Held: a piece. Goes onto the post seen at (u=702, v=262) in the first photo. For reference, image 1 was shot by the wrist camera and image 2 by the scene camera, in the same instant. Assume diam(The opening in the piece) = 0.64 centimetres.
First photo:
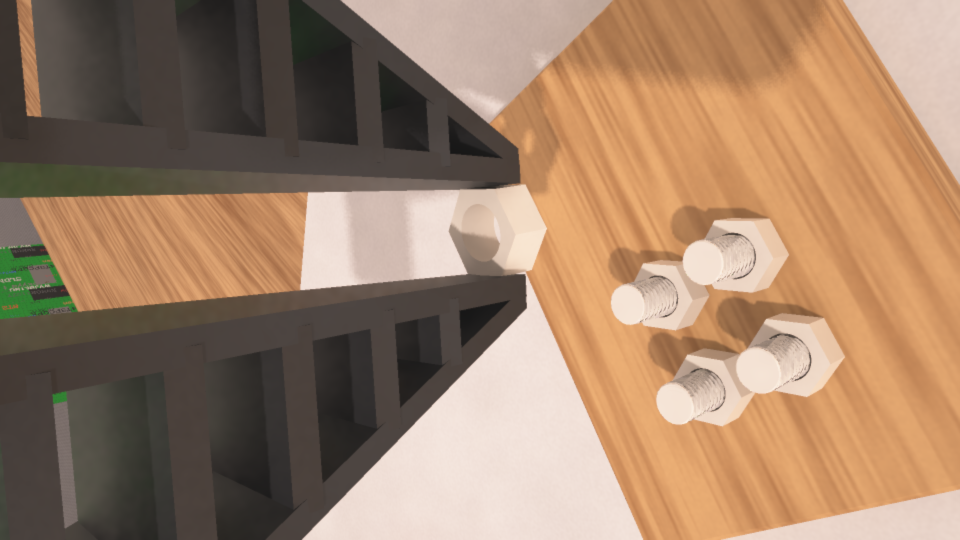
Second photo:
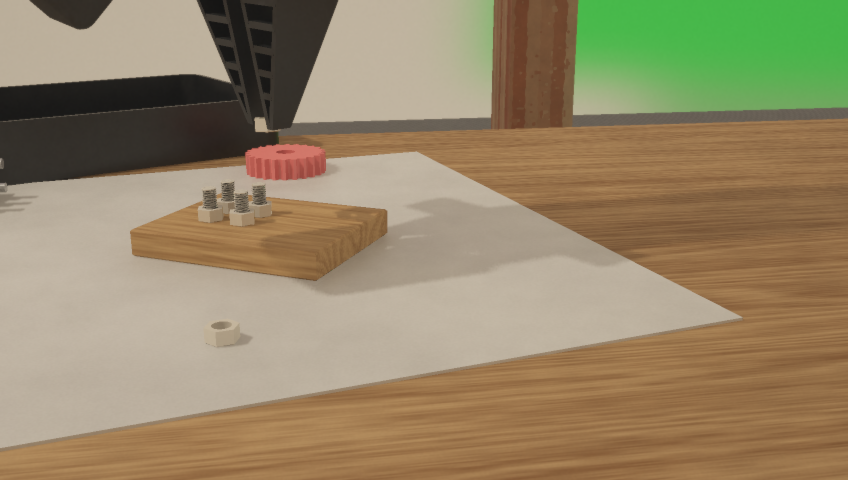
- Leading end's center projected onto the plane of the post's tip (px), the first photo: (634, 213)
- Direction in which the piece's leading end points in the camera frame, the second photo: [0.02, 0.97, 0.23]
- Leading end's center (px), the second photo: (267, 130)
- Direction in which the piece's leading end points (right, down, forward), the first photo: [0.74, -0.18, 0.65]
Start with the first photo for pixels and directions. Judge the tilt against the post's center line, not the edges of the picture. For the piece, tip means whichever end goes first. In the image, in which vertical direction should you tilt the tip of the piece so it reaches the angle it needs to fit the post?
Down
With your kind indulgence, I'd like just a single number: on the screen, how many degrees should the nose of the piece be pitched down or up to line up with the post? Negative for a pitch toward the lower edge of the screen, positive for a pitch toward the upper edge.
-3°
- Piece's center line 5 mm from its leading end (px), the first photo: (480, 232)
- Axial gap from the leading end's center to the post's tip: 24.1 mm
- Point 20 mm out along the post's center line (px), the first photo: (607, 283)
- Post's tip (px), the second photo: (240, 191)
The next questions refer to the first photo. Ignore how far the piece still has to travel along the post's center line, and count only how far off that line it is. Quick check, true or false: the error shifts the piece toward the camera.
False
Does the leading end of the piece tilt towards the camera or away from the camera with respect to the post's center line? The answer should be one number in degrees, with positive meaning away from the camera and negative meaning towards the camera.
-2
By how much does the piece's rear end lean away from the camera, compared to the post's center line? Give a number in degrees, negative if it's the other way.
2
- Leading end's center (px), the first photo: (513, 226)
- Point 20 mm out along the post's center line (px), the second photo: (237, 141)
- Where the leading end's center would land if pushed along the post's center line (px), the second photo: (270, 190)
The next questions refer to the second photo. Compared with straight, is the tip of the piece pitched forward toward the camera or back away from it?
The tip is pitched forward toward the camera.
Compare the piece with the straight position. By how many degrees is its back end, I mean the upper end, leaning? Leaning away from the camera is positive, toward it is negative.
+4°
